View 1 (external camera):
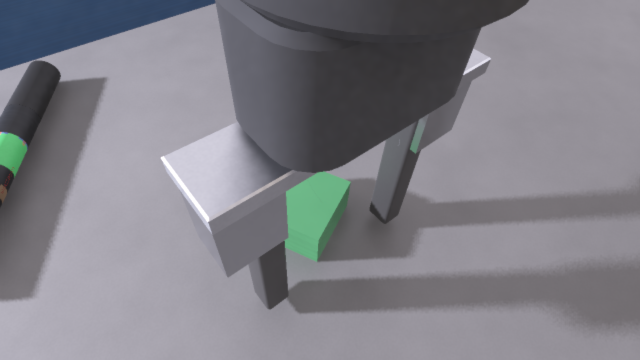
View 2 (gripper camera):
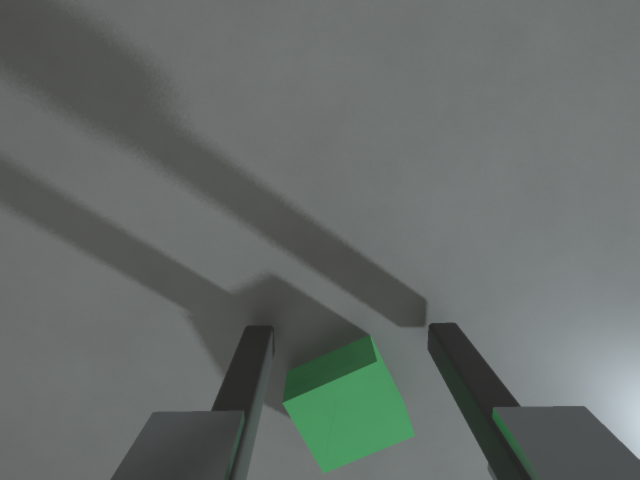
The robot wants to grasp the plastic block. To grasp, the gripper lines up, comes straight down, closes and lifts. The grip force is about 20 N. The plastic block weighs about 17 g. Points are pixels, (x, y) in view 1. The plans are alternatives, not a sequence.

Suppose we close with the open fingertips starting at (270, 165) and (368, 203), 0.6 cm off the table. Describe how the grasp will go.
It's held firmly, and lifts cleanly.

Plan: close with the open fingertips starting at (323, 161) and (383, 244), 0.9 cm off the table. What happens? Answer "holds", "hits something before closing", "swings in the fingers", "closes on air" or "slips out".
slips out

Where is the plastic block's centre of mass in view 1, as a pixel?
(303, 208)

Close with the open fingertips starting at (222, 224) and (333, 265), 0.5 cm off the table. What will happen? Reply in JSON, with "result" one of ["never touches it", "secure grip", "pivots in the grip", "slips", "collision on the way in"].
{"result": "slips"}

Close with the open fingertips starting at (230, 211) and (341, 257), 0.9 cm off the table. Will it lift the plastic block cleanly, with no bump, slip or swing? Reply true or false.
true

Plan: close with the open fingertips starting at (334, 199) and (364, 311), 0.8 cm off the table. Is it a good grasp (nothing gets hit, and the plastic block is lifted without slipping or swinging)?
No

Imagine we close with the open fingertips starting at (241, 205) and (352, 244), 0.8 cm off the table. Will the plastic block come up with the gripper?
Yes.

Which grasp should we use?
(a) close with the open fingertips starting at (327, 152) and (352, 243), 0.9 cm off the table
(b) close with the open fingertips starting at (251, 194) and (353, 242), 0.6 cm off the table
(b)

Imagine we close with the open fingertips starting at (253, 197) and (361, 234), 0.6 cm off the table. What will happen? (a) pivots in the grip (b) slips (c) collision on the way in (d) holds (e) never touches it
d

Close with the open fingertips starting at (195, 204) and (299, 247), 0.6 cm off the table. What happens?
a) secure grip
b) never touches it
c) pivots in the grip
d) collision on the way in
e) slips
d

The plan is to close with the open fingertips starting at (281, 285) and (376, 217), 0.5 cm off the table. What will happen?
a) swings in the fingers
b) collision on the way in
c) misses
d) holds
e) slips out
e

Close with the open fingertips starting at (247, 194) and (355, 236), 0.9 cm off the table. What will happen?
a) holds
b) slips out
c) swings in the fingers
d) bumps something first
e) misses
a
